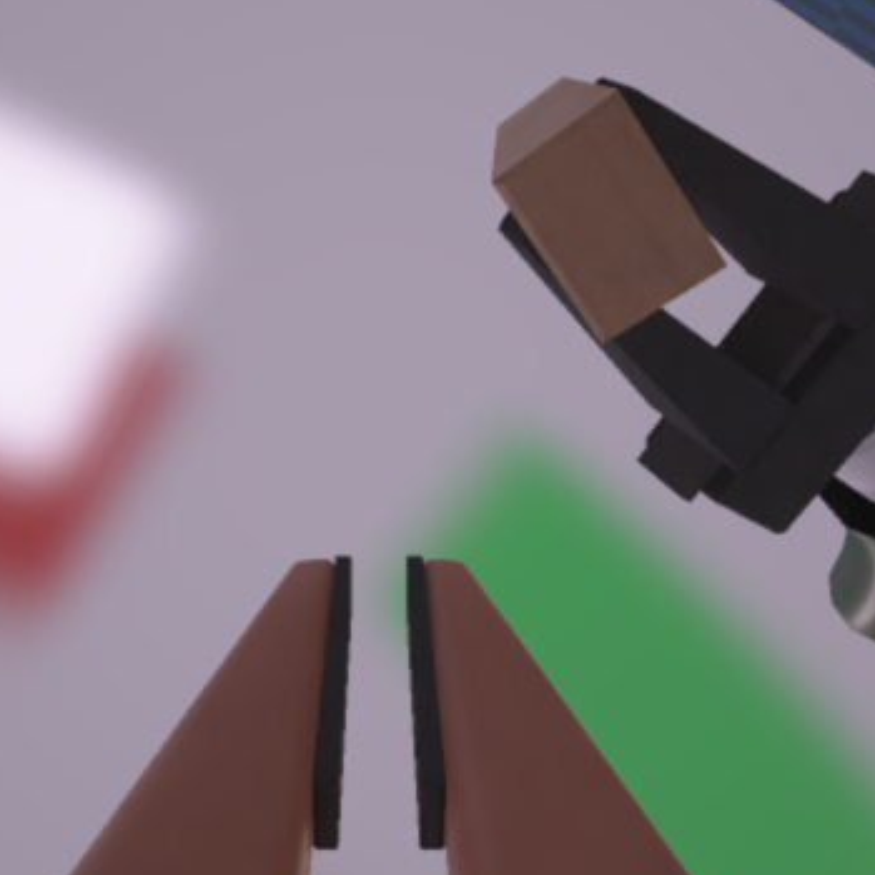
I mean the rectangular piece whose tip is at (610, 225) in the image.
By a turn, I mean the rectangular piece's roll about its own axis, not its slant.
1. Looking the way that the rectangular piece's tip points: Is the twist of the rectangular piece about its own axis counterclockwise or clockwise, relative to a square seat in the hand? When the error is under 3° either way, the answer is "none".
Counterclockwise
